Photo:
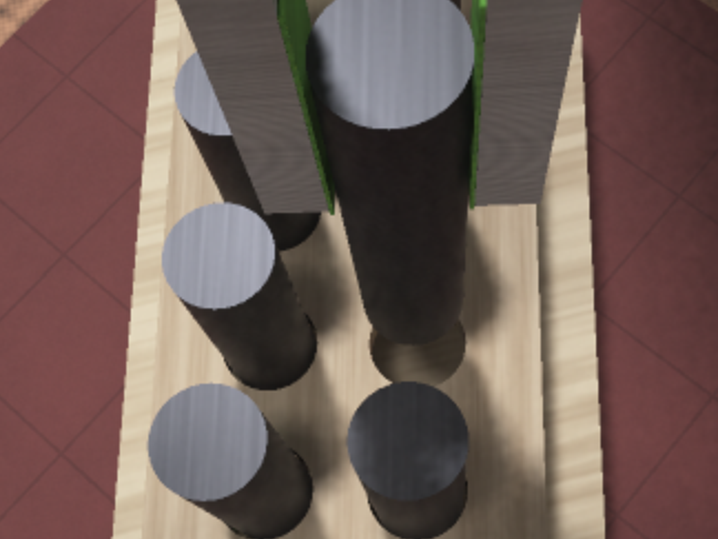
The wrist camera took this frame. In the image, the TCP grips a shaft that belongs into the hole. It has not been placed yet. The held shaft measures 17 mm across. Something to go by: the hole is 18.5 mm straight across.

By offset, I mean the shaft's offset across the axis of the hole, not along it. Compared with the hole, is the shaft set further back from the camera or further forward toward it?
Further back
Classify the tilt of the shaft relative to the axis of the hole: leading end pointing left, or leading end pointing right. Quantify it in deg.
0.0°
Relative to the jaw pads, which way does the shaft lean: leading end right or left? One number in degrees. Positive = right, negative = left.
0.0
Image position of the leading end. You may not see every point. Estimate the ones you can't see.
[413, 297]
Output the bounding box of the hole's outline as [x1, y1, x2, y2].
[369, 297, 465, 389]
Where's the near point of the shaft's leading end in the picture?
[417, 345]
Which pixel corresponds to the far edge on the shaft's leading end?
[408, 251]
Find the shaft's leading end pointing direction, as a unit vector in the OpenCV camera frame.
[0.05, 0.25, 0.97]
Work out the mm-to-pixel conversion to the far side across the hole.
5.0
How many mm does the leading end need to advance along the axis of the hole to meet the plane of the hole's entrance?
20 mm
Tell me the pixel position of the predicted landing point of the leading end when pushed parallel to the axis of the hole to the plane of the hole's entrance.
[417, 337]
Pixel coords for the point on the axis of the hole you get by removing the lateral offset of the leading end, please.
[413, 303]
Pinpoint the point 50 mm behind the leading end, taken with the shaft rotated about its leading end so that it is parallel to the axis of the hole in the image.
[397, 137]
